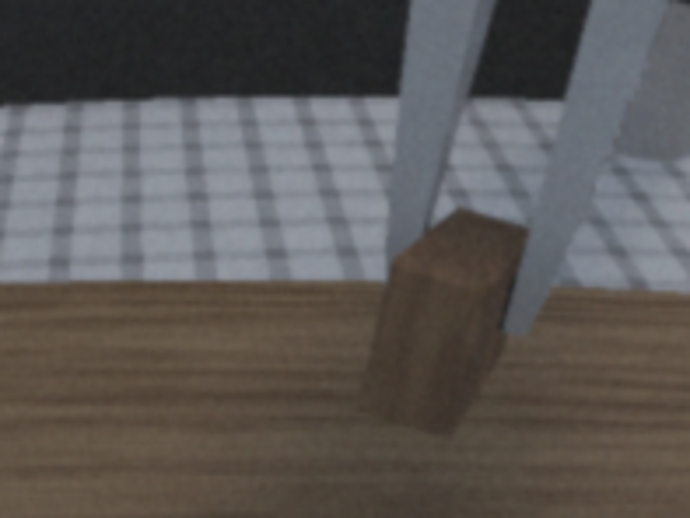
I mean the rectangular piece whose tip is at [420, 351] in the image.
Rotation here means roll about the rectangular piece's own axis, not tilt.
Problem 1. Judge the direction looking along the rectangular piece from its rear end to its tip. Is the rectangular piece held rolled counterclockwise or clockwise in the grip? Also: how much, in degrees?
0 deg
